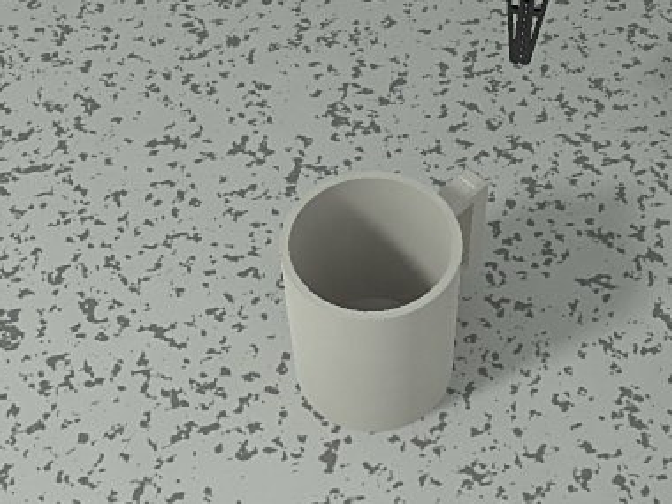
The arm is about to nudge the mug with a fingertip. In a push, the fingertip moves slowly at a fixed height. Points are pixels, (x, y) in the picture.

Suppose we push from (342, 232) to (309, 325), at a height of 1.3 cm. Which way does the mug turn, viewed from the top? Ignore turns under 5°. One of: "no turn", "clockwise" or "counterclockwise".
counterclockwise
